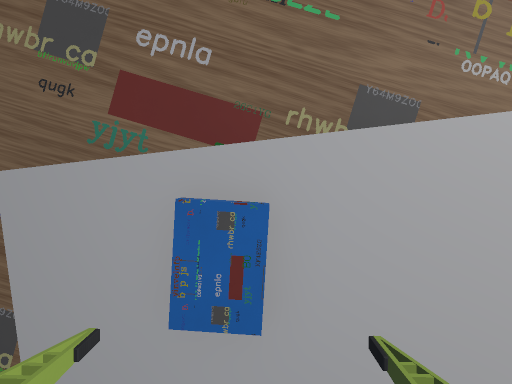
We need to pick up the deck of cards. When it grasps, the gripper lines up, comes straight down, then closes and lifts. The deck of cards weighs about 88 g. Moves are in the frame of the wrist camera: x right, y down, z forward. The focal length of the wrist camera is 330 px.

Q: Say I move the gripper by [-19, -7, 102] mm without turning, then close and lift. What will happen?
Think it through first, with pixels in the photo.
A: Open fingertips: [142, 262] and [292, 266]
Their height above the table: 13 mm
Way in: clear.
The fingers overlap it by 5 mm from their tips.
Width at the pads: 65 mm
Once gripped, the pads press on it head-on.
Weight: about 88 g
Center of mass: [220, 264], 1 mm horizontally from the middle of where it's gripped
The pads can hold that.
Answer: It's held firmly, and lifts cleanly.

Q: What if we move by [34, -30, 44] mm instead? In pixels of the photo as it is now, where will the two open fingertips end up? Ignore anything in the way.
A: [202, 243] and [403, 248]
